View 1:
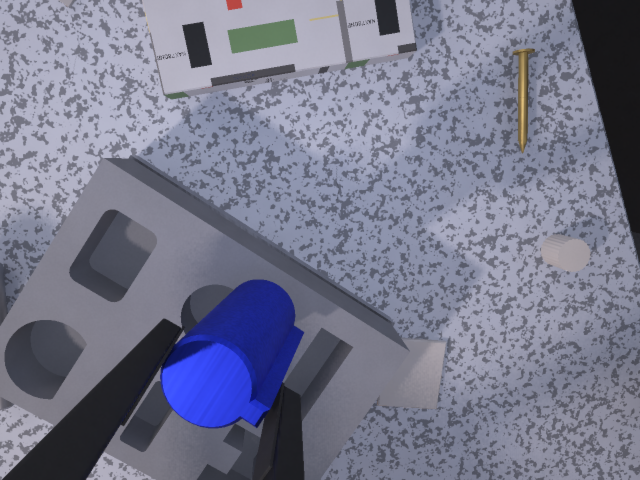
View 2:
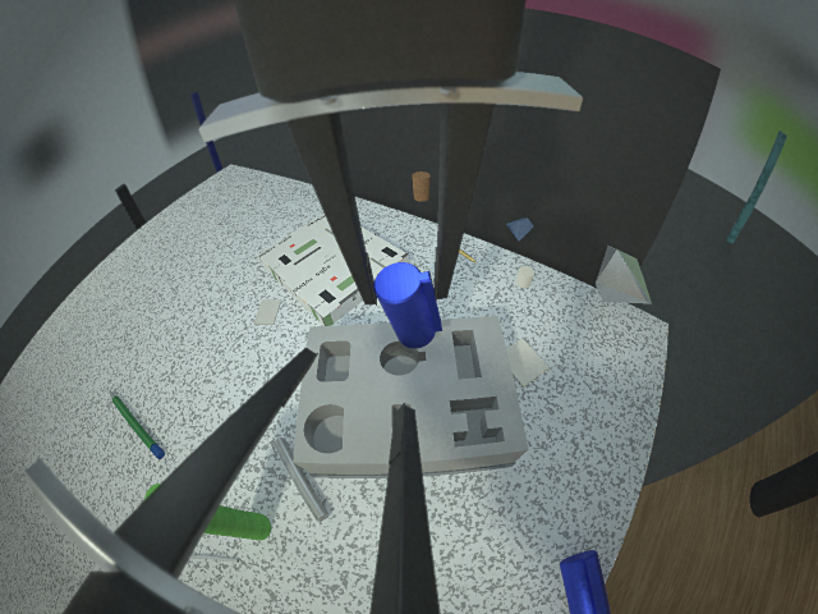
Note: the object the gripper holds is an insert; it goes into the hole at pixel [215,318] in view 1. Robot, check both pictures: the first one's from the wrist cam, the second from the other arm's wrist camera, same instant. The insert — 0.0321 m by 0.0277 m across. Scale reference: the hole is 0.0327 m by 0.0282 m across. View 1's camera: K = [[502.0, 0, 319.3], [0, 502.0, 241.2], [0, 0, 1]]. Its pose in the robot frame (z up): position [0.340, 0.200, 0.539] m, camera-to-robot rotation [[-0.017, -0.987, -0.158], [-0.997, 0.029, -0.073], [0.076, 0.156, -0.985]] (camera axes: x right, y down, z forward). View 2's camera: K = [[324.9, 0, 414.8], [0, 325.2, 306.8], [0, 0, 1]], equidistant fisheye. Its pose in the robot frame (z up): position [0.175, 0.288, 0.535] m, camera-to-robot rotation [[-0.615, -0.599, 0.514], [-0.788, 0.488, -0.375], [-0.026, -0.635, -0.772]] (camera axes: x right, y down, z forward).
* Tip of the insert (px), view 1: (261, 312)
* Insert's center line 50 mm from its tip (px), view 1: (220, 366)
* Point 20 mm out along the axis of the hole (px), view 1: (208, 334)
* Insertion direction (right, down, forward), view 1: [-0.08, -0.16, 0.98]
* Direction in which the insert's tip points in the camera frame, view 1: [0.13, -0.18, 0.98]
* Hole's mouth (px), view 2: (399, 357)
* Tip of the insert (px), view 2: (416, 331)
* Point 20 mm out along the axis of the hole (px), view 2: (397, 342)
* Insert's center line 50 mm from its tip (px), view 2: (401, 292)
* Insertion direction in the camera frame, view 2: [0.03, 0.64, 0.77]
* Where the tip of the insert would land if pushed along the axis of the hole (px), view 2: (416, 339)
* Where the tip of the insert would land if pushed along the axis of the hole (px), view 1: (262, 305)
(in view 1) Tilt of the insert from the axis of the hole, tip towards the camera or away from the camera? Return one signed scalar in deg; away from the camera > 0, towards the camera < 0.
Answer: -4.8
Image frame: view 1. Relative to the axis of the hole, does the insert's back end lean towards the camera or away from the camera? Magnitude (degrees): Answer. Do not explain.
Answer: Away, 4.8 degrees
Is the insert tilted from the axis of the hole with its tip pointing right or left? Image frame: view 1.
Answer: Right
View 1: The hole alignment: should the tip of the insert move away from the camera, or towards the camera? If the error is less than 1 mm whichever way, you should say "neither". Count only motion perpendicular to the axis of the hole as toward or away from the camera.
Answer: Away
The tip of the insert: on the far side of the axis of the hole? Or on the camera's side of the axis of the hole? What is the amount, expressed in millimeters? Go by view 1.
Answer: Camera's side, 10 mm
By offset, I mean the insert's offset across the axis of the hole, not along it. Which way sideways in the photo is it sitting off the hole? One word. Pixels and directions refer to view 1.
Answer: right
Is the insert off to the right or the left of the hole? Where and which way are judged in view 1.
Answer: It's off to the right.
